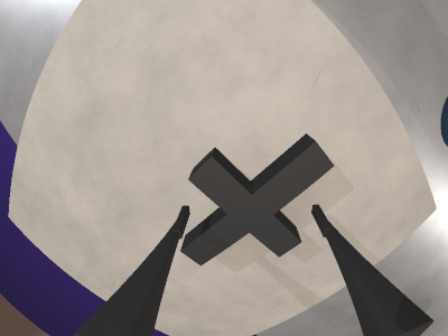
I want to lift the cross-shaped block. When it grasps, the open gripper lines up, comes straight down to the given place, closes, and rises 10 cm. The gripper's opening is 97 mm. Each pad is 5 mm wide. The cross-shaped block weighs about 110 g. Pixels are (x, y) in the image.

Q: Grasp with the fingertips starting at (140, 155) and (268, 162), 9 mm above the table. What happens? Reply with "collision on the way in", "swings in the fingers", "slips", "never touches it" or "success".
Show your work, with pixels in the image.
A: Way in: a finger hits the cross-shaped block at (276, 174).
Answer: collision on the way in
